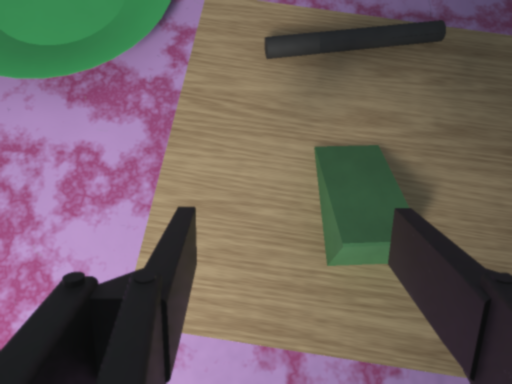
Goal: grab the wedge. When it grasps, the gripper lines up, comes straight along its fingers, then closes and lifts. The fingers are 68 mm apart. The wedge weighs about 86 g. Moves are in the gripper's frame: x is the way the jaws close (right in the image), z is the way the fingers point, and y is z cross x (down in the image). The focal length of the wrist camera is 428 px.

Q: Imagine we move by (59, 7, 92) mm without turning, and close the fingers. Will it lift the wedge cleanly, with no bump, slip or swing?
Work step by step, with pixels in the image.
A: Open fingertips: (319, 181) and (439, 183)
Their height above the table: 49 mm
Way in: clear.
Between the pads: nothing. They close 9 mm to the side of it.
Answer: No

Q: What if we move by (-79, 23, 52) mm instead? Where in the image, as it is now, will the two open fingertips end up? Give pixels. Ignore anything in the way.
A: (41, 236) and (186, 236)

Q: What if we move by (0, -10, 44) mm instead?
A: (206, 175) and (360, 176)

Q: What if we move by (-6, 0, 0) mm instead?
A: (178, 236) and (374, 237)

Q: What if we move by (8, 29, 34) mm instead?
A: (223, 266) and (375, 266)
